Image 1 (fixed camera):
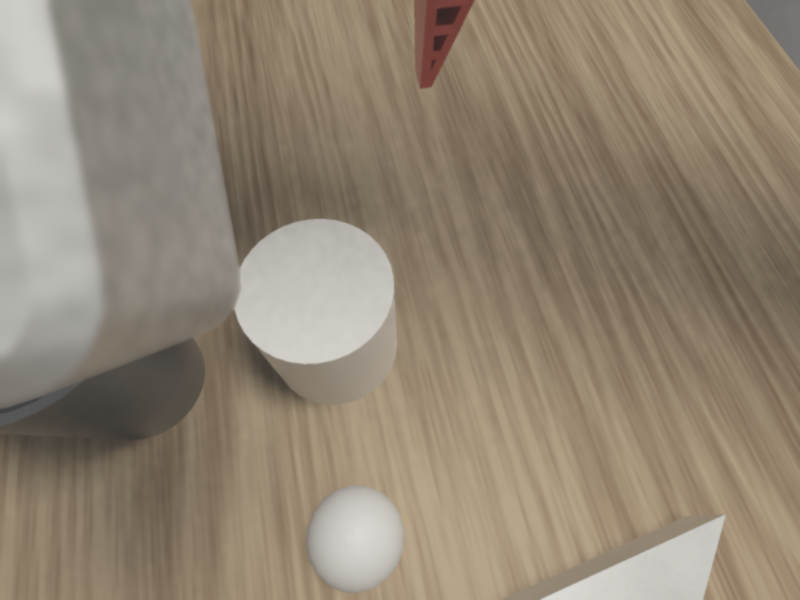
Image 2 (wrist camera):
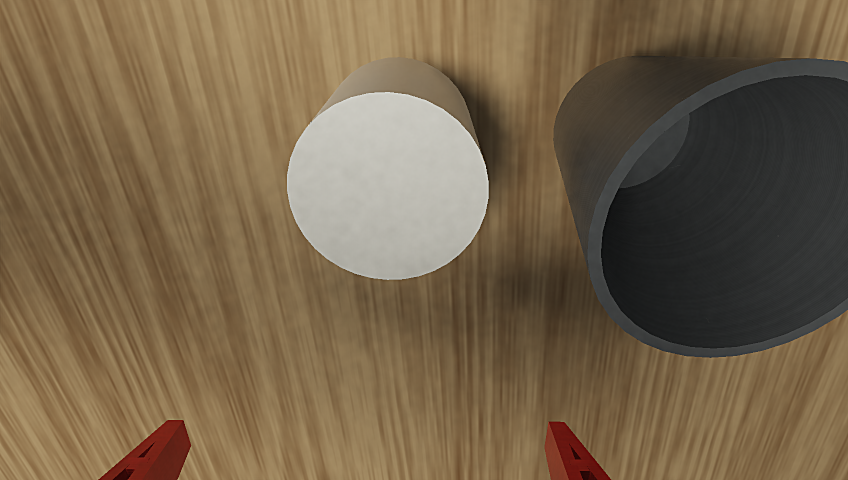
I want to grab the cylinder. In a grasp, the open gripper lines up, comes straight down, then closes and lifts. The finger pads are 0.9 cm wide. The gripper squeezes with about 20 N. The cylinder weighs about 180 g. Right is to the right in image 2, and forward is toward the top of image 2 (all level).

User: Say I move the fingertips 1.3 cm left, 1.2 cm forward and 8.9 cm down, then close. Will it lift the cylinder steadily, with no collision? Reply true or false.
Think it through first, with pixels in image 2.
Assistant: Open fingertips: (243, 226) and (469, 227)
Their height above the table: 3.5 cm
Way in: clear.
The fingers overlap it by 3.2 cm from their tips.
They meet a corner or a slope.
That's too steep for friction to hold.
Answer: false
